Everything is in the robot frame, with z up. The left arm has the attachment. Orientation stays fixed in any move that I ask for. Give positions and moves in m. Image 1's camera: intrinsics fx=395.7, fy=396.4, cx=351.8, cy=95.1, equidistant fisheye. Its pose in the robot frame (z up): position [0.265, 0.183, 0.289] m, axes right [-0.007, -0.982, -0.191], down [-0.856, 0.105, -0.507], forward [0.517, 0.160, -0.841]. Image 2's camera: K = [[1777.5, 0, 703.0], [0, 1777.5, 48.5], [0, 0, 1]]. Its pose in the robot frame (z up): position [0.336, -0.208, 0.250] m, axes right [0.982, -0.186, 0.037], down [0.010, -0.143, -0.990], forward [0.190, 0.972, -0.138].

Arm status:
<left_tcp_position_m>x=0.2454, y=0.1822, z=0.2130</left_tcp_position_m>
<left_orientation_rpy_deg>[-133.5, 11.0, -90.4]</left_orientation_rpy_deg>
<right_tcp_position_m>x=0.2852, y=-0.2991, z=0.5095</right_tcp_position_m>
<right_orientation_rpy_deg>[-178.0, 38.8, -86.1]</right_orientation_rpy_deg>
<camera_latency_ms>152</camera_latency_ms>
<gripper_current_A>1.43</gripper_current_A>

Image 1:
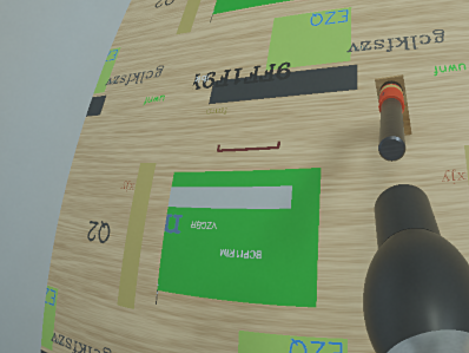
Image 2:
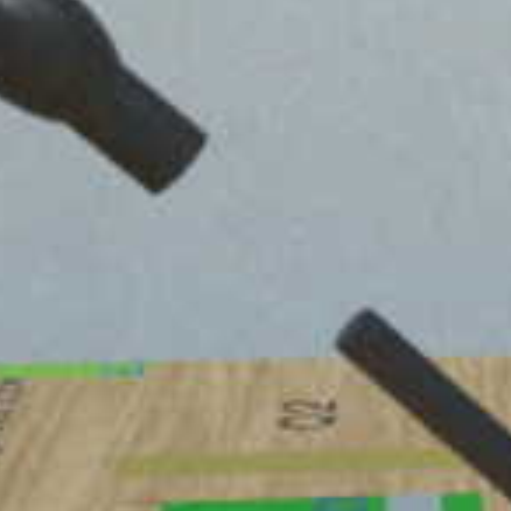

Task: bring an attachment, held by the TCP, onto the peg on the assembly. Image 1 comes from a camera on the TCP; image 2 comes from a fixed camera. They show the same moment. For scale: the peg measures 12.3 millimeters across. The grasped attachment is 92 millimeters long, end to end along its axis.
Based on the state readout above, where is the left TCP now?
x=0.2454, y=0.1822, z=0.2130
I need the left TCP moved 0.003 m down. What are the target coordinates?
x=0.2454, y=0.1822, z=0.2100
